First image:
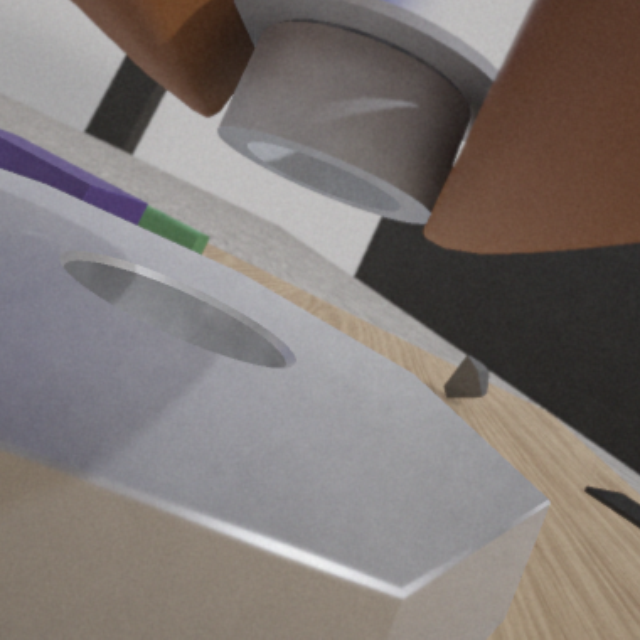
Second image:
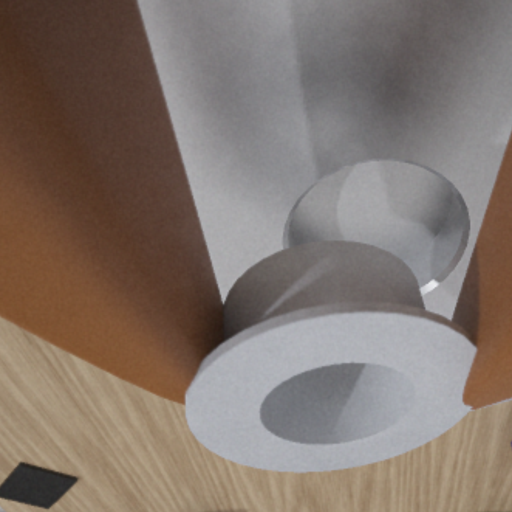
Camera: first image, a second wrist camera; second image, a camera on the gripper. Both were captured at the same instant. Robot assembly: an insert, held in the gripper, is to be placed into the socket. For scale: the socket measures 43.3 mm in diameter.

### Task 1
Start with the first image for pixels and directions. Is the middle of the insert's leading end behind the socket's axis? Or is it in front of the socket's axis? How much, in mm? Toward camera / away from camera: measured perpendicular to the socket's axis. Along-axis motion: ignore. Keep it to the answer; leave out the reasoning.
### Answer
11.7 mm in front

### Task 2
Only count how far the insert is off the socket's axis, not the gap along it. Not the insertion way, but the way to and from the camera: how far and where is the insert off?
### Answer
11.7 mm too close to the camera

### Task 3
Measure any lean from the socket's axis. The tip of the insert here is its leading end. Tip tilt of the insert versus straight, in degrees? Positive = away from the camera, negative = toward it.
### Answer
-6°

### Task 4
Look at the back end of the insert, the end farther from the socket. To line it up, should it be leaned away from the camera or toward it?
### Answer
Toward it

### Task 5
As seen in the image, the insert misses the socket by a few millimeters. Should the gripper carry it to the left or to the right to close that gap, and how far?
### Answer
To the left, 12.5 mm

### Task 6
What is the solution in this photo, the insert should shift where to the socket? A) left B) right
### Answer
A

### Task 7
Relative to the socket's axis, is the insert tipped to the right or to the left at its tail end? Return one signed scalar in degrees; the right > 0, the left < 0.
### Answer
-3

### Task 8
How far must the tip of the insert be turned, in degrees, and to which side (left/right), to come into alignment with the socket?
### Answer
3 degrees, left
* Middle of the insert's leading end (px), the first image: (323, 178)
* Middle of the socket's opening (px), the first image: (182, 305)
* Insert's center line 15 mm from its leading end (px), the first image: (356, 100)
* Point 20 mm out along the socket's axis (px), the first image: (232, 205)
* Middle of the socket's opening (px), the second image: (376, 243)
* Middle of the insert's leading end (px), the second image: (323, 313)
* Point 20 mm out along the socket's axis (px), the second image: (386, 300)
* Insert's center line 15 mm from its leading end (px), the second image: (333, 376)
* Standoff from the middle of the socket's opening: 31.2 mm
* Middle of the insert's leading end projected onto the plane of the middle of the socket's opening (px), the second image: (315, 216)
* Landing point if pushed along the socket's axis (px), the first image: (241, 349)

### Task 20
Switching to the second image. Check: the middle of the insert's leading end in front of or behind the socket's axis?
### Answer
In front

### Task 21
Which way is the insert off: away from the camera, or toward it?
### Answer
toward
